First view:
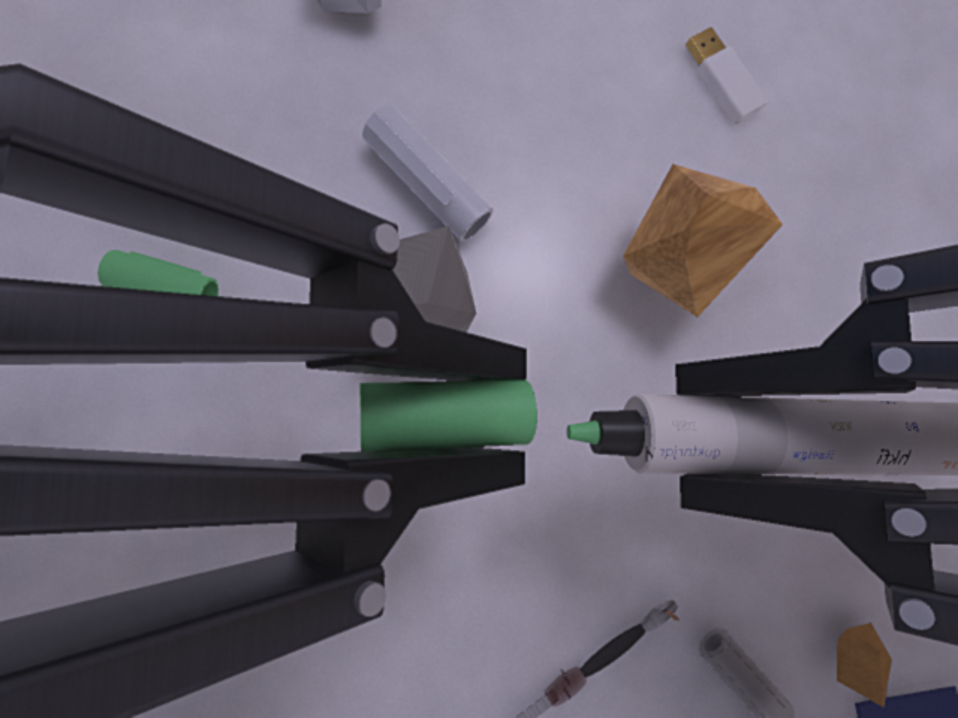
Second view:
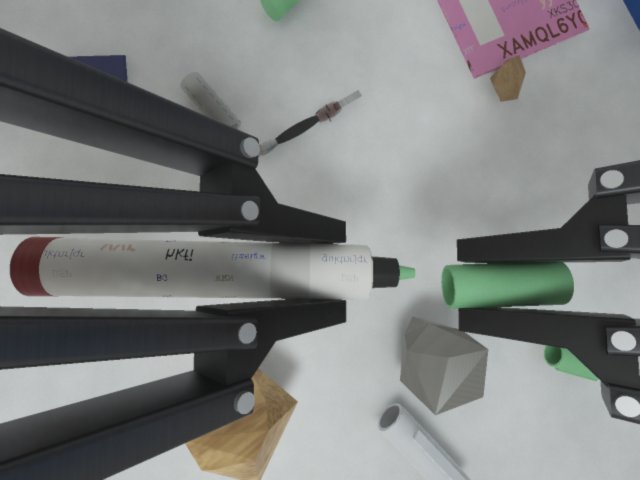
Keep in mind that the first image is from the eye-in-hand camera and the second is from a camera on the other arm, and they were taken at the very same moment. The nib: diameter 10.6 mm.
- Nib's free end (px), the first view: (568, 432)
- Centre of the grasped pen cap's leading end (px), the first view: (526, 411)
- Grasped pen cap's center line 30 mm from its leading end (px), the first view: (385, 416)
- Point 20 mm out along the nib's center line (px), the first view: (479, 430)
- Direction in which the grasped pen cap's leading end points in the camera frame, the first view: [0.97, -0.01, 0.24]
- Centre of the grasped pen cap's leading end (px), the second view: (447, 286)
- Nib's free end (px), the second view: (413, 272)
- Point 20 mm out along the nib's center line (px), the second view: (472, 273)
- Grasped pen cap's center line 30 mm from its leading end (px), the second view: (542, 283)
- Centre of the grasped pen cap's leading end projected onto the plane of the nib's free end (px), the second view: (416, 286)
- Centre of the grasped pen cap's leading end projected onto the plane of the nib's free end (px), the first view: (572, 412)

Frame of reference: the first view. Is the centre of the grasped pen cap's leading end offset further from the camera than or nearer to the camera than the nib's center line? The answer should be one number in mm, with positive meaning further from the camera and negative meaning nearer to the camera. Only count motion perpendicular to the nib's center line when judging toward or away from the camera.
-2.7

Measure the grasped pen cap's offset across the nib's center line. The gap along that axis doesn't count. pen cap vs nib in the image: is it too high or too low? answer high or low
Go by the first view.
high

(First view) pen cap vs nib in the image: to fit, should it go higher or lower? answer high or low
low

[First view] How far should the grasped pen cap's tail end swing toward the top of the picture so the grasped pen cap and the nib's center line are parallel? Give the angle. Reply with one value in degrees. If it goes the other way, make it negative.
3.3

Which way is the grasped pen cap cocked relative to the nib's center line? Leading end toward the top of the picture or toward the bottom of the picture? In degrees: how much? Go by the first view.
Up, 3.3°

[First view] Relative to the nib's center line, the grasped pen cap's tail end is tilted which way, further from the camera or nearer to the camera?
Nearer

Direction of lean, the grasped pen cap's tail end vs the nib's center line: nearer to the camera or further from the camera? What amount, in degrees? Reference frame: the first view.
Nearer, 6.1°

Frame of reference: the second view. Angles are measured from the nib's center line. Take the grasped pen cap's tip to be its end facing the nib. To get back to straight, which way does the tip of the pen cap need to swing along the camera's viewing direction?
Toward the camera
